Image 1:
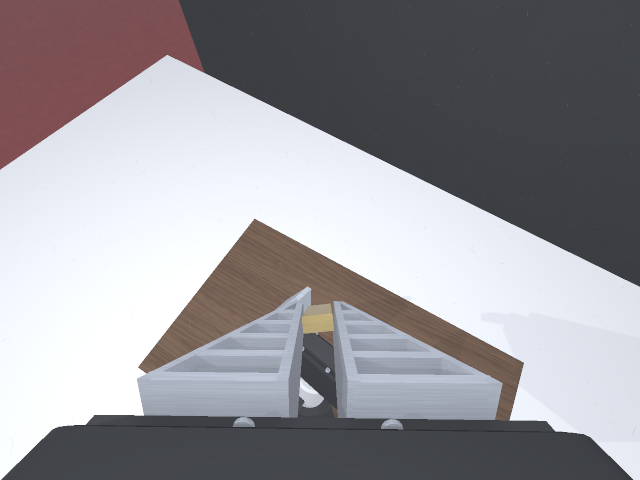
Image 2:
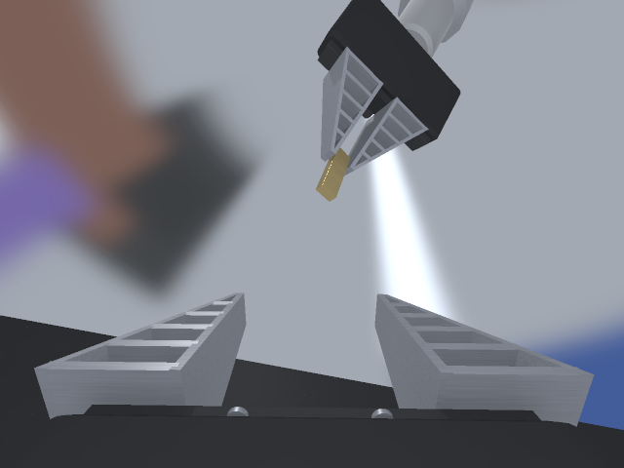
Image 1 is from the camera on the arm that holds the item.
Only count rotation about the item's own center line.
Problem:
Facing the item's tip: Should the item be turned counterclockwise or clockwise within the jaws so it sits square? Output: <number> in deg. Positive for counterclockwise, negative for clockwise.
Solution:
6

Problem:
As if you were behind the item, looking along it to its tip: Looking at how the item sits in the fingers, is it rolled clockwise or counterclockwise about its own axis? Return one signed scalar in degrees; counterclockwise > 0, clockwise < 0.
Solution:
6

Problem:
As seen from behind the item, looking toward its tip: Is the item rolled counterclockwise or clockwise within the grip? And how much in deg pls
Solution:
Counterclockwise, 6°

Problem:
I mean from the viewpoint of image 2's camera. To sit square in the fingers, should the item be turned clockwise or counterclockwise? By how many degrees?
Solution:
Counterclockwise, 6°
